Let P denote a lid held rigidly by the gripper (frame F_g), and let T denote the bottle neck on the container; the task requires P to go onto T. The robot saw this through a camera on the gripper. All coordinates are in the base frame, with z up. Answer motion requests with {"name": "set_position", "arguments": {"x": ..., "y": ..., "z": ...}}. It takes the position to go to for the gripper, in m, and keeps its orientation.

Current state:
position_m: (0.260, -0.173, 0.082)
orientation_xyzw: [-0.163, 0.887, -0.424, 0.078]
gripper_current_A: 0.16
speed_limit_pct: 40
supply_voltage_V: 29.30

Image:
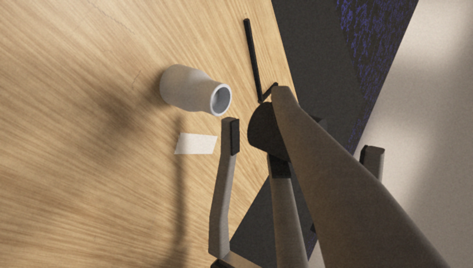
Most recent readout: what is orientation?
[-0.163, 0.887, -0.424, 0.078]
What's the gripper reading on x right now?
0.260 m
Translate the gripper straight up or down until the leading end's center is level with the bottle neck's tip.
{"name": "set_position", "arguments": {"x": 0.260, "y": -0.173, "z": 0.049}}
